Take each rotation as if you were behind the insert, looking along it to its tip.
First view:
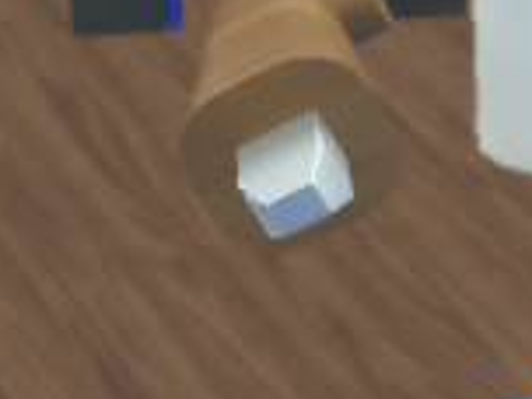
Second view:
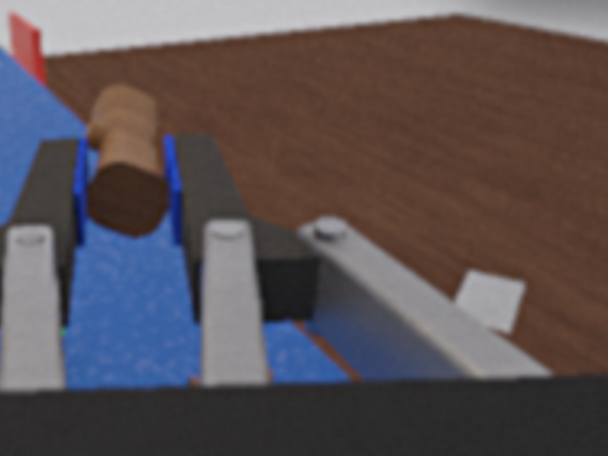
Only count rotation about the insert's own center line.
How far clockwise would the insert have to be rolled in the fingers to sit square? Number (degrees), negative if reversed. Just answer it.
-25

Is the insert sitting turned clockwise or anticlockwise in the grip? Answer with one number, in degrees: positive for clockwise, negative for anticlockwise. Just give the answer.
25

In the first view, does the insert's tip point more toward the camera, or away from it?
toward
